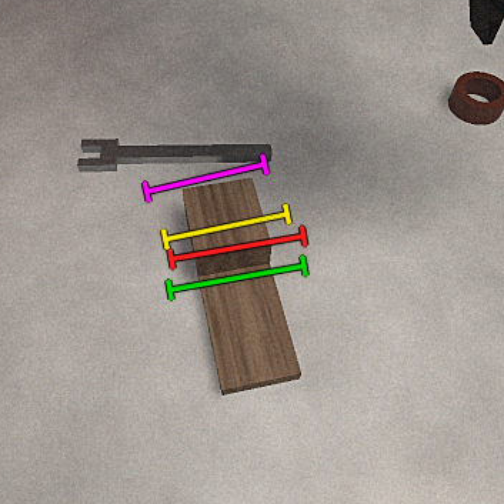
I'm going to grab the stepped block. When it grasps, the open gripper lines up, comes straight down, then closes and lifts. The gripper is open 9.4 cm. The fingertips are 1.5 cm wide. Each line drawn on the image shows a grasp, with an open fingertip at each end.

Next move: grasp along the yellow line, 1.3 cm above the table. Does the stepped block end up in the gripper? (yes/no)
yes
